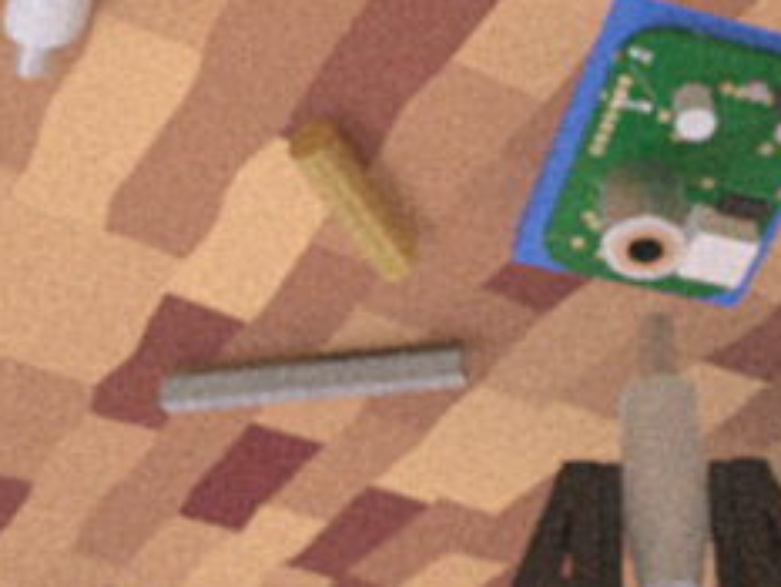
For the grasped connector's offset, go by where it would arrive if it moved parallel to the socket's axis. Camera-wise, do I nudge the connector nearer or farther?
nearer

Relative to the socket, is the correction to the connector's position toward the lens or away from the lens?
Toward the lens

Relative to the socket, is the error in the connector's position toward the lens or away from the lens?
Away from the lens
